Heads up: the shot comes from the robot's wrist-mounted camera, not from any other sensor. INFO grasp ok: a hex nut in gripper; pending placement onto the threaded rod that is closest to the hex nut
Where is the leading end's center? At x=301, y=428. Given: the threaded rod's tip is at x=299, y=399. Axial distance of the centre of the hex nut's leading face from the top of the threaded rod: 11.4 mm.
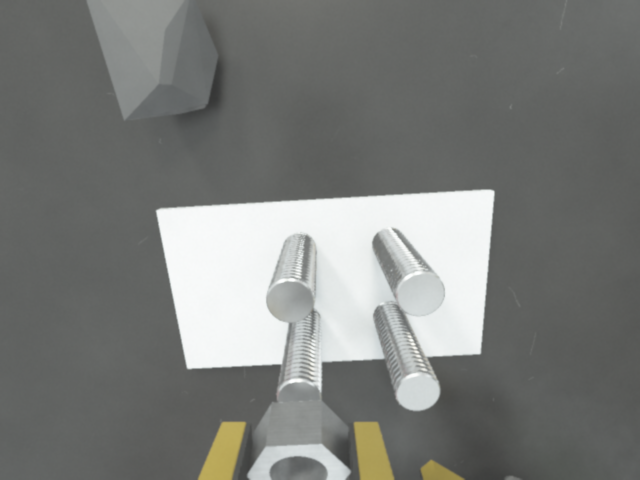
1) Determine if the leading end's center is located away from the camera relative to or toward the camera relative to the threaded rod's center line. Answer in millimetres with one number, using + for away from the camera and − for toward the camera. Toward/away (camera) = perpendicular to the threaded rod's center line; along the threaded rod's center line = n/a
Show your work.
Leading end at x=301, y=428, threaded rod at x=299, y=399
Gap along the axis ≈ 11.4 mm
Pushed straight on, it lands at x=302, y=401
Its miss has a component of 2.7 px away from the camera
Scale that way ≈ 2.4 px/mm
Offset = 2.7 / 2.4 = 1.1 mm
Answer: 1.1
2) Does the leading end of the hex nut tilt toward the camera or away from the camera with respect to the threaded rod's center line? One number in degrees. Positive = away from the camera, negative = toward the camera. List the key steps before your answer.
If it were straight, the hex nut would be seen about 45° from end-on
It's seen about 55° from end-on
Its tail end leans 55 - 45 = 10° away from the camera, so its leading end points toward the camera
Answer: -10
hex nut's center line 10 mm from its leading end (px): x=299, y=460
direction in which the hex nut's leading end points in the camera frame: [0.00, -0.46, 0.89]
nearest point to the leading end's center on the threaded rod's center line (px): x=297, y=425
